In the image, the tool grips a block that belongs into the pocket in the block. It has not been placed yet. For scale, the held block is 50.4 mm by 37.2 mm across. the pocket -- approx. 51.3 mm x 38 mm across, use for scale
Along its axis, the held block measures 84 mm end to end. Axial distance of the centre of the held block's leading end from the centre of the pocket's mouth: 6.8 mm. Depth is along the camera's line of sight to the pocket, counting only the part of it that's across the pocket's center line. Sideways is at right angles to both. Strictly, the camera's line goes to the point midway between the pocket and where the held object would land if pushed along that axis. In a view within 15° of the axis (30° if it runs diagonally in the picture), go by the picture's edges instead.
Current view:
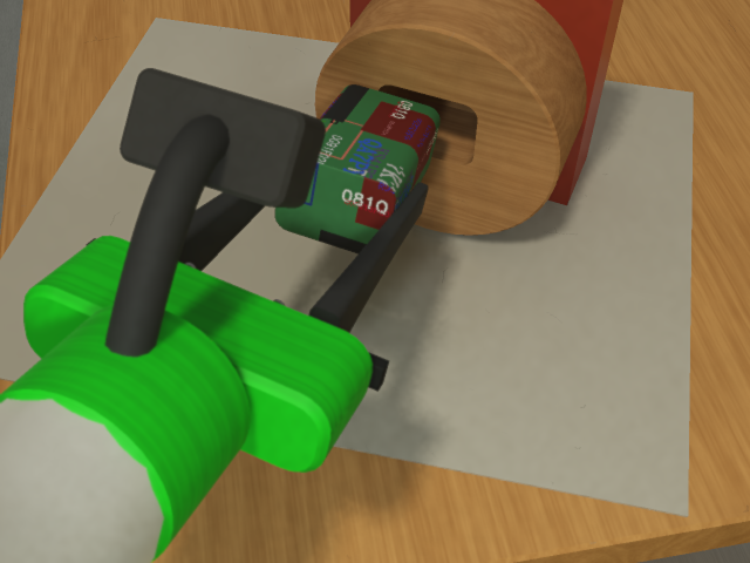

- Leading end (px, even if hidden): (386, 129)
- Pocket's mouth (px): (425, 125)
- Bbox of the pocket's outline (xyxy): [377, 81, 479, 168]
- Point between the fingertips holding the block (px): (360, 174)
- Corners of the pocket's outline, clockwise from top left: (377, 81), (479, 108), (472, 168), (377, 141)
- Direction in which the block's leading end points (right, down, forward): [0.27, -0.52, 0.81]
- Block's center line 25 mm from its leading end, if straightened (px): (366, 161)
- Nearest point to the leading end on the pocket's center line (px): (420, 134)
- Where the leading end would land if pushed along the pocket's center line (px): (391, 121)
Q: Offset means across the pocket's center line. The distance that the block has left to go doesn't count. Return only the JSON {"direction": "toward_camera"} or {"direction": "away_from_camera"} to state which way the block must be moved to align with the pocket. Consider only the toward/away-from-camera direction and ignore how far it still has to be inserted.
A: {"direction": "toward_camera"}
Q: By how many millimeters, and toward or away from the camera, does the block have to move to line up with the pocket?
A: 9.7 mm toward the camera.
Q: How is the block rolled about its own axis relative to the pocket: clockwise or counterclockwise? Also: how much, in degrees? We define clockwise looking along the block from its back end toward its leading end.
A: 5.3° clockwise
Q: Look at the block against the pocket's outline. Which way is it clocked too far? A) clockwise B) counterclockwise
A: A
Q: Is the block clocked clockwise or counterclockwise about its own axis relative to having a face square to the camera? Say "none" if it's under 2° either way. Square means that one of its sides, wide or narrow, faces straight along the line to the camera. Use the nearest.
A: Counterclockwise
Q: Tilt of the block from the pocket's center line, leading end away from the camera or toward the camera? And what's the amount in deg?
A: 17.2° away
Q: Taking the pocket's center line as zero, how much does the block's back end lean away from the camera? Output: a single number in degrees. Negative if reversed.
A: -17.2
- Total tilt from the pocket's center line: 17.2°
